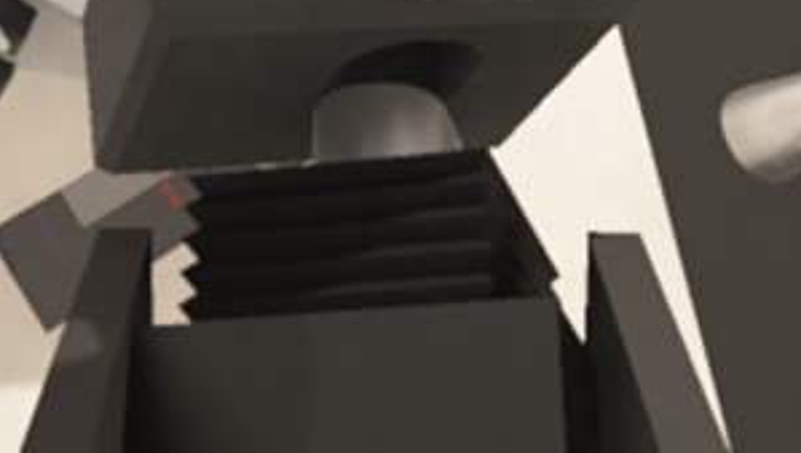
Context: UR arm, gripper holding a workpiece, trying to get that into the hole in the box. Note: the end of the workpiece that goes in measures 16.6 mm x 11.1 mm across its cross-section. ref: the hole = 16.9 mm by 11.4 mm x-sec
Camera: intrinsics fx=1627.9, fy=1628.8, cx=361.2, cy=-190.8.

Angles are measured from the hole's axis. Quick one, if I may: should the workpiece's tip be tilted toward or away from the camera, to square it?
Toward
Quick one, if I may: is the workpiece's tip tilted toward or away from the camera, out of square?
Away
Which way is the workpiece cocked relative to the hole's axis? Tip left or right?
right
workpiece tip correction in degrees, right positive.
-9
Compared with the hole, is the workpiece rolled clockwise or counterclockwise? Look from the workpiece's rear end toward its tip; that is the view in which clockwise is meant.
counterclockwise
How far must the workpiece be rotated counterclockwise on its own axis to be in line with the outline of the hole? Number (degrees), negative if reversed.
-30
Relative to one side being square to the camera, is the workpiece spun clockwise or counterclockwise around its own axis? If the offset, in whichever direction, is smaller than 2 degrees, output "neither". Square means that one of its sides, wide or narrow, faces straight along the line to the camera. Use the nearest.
counterclockwise
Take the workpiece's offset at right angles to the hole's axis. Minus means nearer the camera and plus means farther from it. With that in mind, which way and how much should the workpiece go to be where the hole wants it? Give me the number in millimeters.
-3.8 mm
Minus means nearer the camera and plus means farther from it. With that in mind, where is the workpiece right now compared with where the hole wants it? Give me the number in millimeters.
+3.8 mm
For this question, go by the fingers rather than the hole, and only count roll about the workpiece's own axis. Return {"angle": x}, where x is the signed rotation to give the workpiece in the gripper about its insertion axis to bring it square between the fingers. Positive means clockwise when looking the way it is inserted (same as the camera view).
{"angle": 16}
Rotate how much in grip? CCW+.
-16°
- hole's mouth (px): (397, 82)
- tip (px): (387, 119)
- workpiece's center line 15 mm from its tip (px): (388, 294)
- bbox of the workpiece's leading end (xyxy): [317, 83, 455, 151]
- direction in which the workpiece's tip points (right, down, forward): [0.00, -0.84, 0.54]
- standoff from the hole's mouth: 1.7 mm
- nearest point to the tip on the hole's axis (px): (400, 101)
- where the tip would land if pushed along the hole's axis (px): (384, 100)
